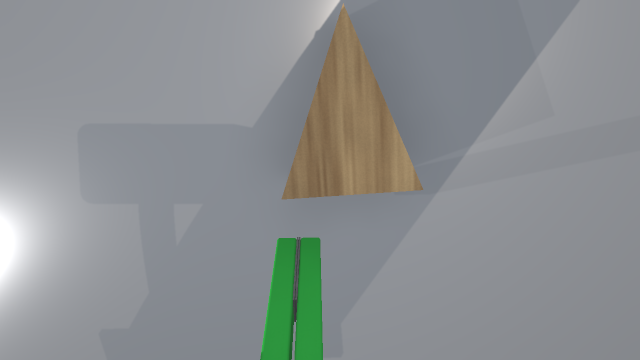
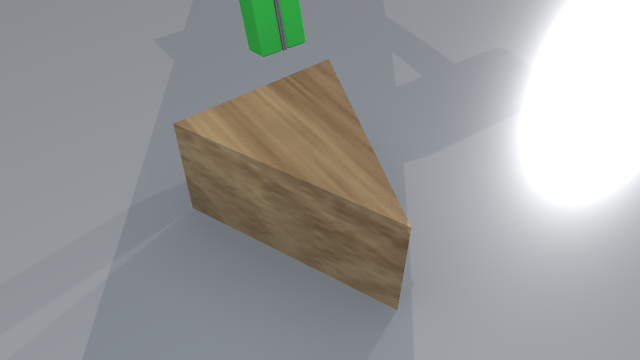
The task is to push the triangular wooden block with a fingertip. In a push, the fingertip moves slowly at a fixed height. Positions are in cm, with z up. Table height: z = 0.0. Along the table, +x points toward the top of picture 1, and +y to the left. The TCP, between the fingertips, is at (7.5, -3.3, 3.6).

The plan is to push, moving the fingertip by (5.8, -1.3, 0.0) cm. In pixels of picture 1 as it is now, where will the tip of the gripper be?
(325, 130)

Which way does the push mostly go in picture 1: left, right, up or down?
up

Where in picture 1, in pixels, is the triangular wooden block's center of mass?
(345, 130)

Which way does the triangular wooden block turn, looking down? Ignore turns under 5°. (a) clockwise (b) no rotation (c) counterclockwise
a
